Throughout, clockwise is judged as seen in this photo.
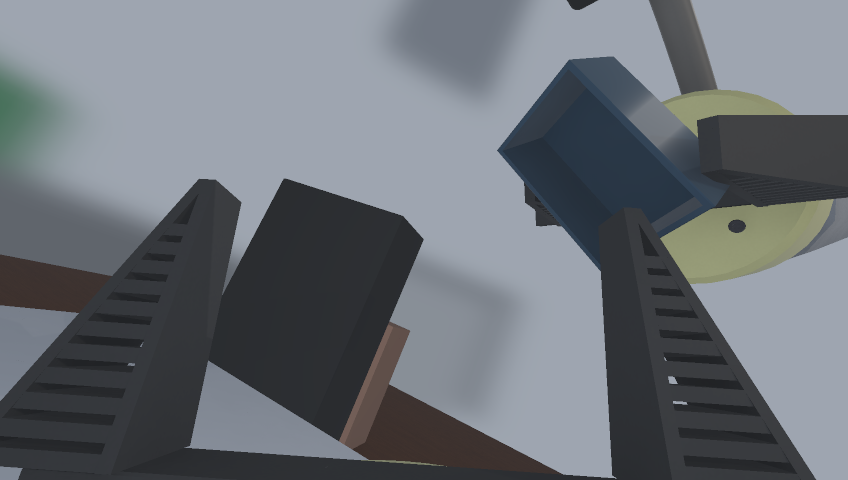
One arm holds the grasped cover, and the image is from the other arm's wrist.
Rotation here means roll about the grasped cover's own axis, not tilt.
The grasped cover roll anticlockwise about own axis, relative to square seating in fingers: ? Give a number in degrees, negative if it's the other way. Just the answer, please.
+29

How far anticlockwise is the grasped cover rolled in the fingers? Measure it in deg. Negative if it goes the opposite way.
+29
